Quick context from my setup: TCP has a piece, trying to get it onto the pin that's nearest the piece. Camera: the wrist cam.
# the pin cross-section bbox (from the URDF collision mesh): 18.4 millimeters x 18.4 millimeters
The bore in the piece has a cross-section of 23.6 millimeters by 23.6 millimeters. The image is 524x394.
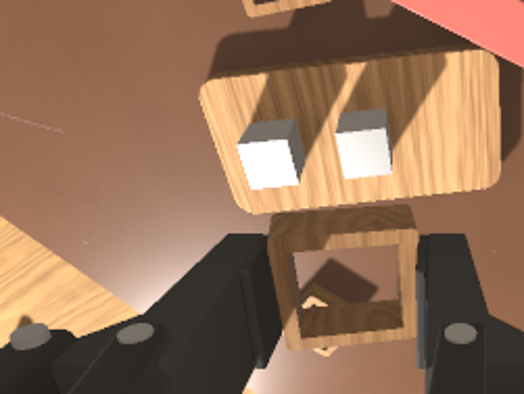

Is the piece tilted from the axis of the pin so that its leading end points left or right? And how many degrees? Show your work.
Leading end at (347, 264)
10 mm back along its center line: (349, 290)
If it were straight, that would be at (343, 291)
The difference has a component of 5.1 px right
At about 4.6 px/mm, that's 5.1 / 4.6 = 1.1 mm
Its rear end leans asin(1.1 / 10) = 6° that way, so its leading end points left
Answer: 6° left

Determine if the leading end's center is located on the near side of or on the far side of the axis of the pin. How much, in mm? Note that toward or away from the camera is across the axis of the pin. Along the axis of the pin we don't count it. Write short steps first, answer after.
Leading end at (347, 264), pin at (364, 154)
Gap along the axis ≈ 83.6 mm
Pushed straight on, it lands at (364, 130)
Its miss has a component of 23.6 px to the near side
Scale that way ≈ 2.54 px/mm
Offset = 23.6 / 2.54 = 9.3 mm
Answer: 9.3 mm to the near side

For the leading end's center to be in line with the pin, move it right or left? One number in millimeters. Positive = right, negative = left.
1.1

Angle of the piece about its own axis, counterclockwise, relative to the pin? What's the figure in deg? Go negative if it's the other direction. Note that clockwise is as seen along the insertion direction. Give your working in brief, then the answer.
Across its leading end, its midline runs from (280, 270) to (411, 259)
Matched to the pin, that would run from (281, 276) to (411, 253)
So it's rolled about 6° clockwise
Answer: -6
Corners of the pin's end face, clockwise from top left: (335, 133), (385, 128), (392, 173), (344, 179)
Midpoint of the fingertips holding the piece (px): (349, 280)
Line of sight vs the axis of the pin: 24°
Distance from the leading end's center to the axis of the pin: 9.3 mm
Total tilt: 7°
